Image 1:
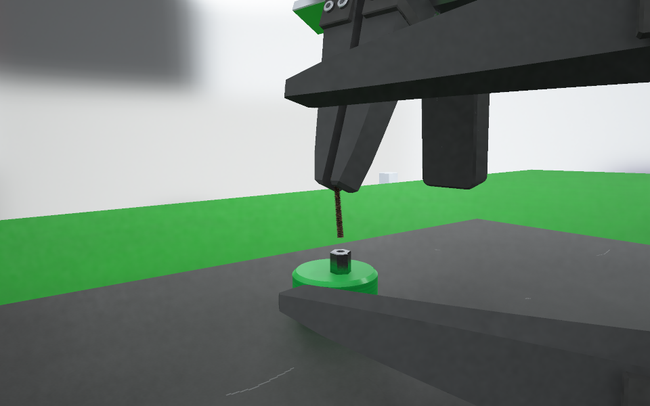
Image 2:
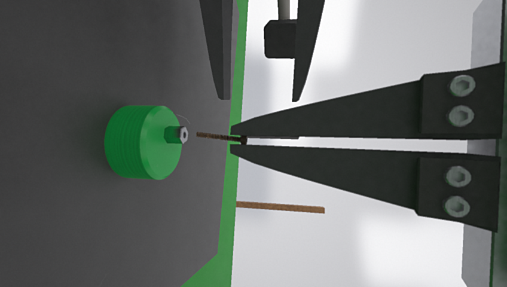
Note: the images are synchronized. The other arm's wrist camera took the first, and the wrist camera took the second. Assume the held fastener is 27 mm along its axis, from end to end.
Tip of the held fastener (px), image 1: [340, 237]
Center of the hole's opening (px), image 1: [340, 251]
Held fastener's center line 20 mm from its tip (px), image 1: [337, 191]
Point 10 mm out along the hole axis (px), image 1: [340, 228]
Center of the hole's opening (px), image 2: [184, 135]
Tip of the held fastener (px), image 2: [197, 134]
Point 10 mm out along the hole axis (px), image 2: [203, 135]
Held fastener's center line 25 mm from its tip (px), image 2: [243, 140]
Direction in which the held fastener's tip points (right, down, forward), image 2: [-0.98, -0.12, 0.13]
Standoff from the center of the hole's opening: 6 mm
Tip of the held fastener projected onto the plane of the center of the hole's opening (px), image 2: [185, 133]
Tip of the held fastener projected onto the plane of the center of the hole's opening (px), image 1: [340, 251]
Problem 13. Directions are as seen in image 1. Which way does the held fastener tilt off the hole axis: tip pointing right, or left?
Right
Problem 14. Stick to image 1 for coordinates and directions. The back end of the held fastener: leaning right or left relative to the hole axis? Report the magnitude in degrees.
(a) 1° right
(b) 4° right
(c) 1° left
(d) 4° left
d
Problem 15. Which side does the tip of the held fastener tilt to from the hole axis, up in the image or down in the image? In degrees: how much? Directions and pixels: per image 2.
Up, 5°
